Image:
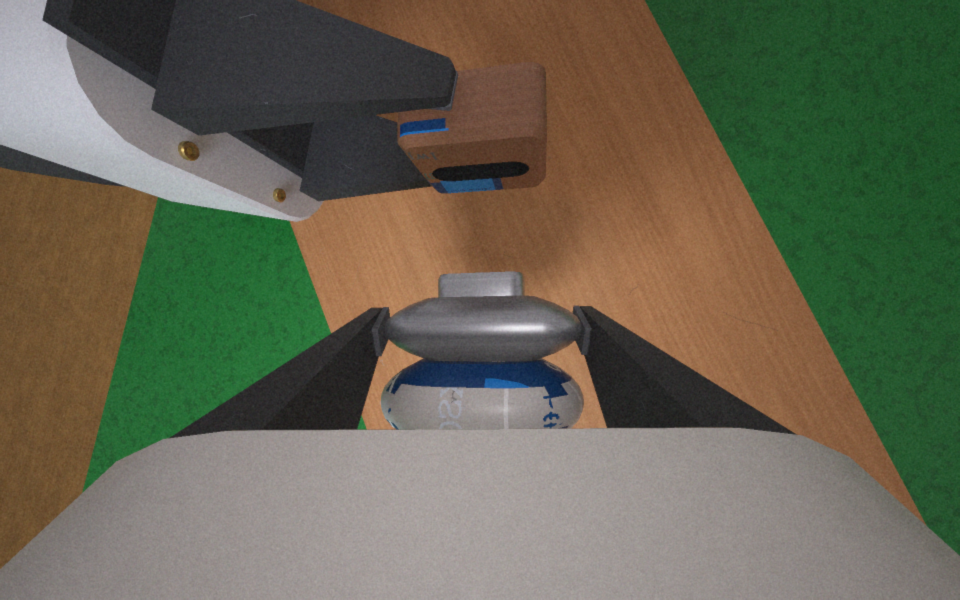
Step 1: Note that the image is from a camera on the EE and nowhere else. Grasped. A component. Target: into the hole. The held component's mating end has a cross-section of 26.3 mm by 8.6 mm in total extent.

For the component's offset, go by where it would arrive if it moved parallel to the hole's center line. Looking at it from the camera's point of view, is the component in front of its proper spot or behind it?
behind
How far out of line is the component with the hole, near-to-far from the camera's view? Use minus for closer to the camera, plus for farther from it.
+8.4 mm
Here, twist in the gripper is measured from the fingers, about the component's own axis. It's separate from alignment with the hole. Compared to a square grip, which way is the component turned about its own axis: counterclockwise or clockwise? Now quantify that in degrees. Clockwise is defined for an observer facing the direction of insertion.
Counterclockwise, 9.5°
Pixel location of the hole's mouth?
(480, 172)
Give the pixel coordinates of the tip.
(480, 274)
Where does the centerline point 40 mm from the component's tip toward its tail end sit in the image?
(482, 409)
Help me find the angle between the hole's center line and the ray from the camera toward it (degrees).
66.5°
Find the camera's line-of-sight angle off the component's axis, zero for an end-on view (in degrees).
82.0°
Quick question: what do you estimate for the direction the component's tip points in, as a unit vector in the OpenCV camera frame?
[-0.01, -1.00, 0.07]
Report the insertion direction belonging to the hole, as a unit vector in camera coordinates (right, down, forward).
[-0.01, -1.00, 0.07]
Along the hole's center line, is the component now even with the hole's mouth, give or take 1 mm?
No
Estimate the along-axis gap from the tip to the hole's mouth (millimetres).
28.2 mm
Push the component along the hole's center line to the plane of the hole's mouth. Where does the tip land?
(480, 183)
